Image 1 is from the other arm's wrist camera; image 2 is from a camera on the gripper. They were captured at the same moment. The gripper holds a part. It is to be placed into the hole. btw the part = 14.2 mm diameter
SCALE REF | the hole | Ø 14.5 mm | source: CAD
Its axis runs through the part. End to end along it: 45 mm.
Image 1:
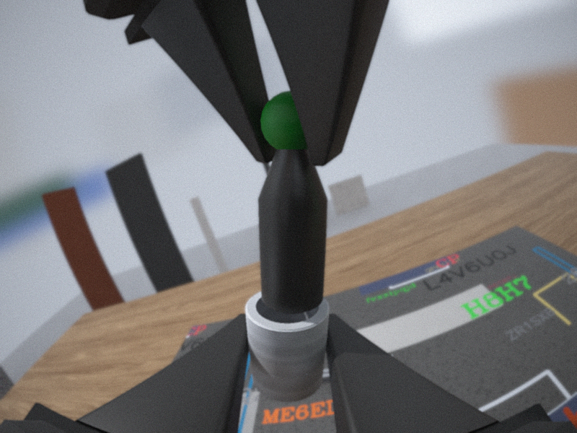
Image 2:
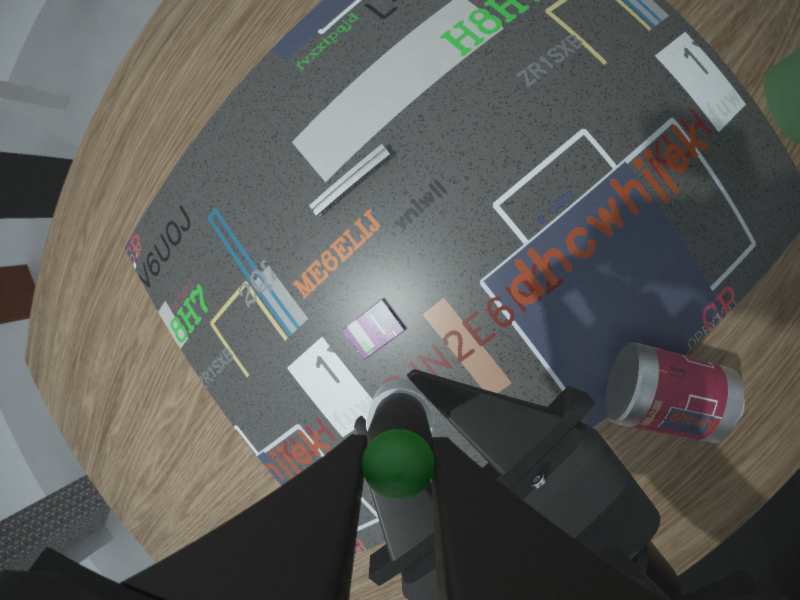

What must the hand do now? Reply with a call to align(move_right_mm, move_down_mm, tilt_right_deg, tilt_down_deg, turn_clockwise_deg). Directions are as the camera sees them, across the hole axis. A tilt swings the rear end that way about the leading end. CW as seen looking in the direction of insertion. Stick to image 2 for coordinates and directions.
align(-0.1, 1.6, 0, 0, 0)
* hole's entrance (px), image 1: (287,305)
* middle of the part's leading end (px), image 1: (292,297)
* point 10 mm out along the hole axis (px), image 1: (287,265)
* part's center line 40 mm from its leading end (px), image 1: (293,114)
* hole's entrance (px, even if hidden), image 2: (400,422)
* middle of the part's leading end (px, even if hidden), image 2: (400,417)
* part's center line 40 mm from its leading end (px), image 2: (398,467)
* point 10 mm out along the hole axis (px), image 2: (399,431)
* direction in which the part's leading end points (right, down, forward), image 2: [0.01, 0.09, 1.00]
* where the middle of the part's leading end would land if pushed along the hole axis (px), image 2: (400,416)
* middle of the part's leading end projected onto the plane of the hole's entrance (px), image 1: (292,302)
